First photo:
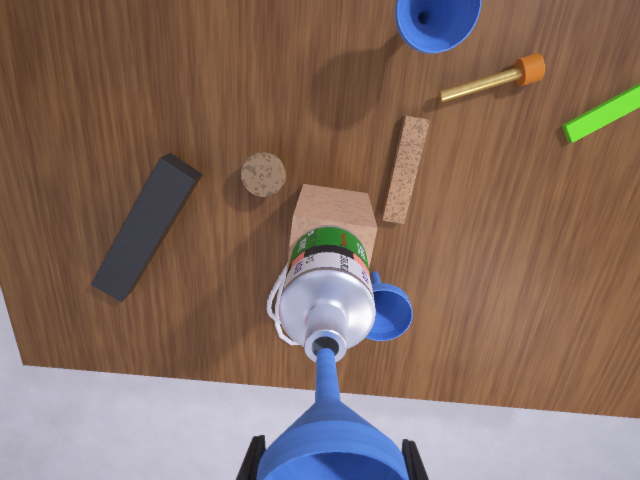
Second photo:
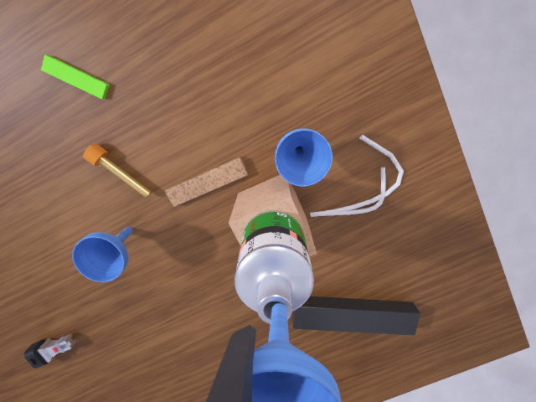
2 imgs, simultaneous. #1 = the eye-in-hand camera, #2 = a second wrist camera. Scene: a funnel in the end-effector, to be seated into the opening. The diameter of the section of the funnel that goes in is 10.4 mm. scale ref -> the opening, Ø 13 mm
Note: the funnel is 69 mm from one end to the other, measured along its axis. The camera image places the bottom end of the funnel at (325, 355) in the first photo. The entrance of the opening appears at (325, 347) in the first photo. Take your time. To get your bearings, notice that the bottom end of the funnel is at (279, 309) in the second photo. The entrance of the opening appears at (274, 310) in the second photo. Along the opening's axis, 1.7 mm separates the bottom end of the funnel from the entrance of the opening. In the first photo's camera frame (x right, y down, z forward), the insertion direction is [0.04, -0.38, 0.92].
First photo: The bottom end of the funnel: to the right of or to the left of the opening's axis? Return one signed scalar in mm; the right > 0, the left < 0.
0
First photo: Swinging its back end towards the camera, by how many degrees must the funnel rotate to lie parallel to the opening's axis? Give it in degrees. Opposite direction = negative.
0
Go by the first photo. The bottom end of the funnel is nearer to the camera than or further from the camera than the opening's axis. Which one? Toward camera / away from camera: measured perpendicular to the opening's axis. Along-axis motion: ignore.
further
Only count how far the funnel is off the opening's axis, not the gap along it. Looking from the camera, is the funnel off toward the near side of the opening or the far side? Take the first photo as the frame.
Far side
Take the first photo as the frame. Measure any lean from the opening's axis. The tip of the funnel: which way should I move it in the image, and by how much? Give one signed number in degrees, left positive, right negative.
-4°
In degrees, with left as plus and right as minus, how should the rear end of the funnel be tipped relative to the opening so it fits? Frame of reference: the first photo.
+4°
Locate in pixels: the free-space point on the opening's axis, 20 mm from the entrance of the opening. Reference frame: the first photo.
(323, 378)
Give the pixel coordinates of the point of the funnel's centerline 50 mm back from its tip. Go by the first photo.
(330, 451)
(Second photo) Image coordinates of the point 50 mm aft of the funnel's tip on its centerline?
(278, 381)
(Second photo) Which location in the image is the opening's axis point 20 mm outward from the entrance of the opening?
(275, 335)
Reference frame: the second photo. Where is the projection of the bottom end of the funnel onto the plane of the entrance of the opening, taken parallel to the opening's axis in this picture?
(279, 308)
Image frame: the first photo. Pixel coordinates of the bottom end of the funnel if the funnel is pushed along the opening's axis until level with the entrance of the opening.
(325, 353)
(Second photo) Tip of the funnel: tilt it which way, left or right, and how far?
2° to the left
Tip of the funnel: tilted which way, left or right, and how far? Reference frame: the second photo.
2° to the right
